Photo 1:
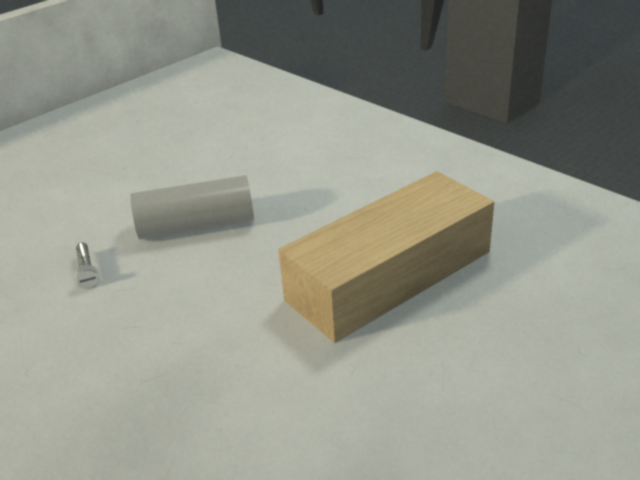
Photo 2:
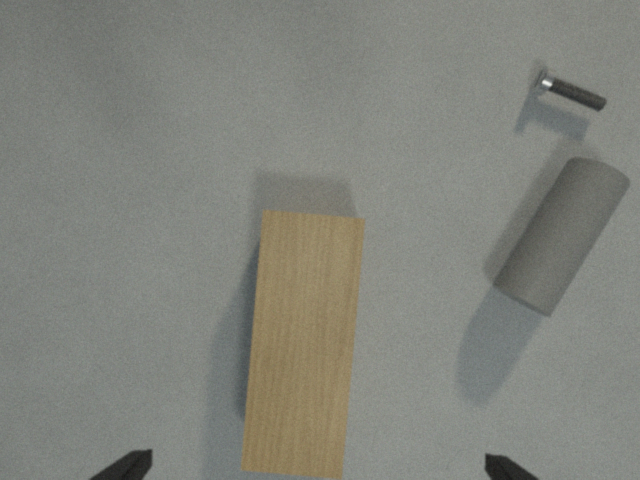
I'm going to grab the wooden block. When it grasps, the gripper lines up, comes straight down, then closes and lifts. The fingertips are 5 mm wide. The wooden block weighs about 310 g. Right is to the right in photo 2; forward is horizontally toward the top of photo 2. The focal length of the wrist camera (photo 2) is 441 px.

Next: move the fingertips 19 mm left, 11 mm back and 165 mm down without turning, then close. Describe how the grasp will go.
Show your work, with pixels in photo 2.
Open fingertips: (220, 344) and (362, 346)
Their height above the table: 35 mm
Way in: clear.
The fingers overlap it by 15 mm from their tips.
Width at the pads: 63 mm
Once gripped, the pads press on it about 5° from head-on.
Weight: about 310 g
Center of mass: (304, 335), 4 mm horizontally from the middle of where it's gripped
The pads can hold that.
Answer: It's held firmly, and lifts cleanly.

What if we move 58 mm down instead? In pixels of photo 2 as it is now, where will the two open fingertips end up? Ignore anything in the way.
(206, 385) and (432, 388)

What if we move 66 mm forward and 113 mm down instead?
(233, 226) and (406, 228)
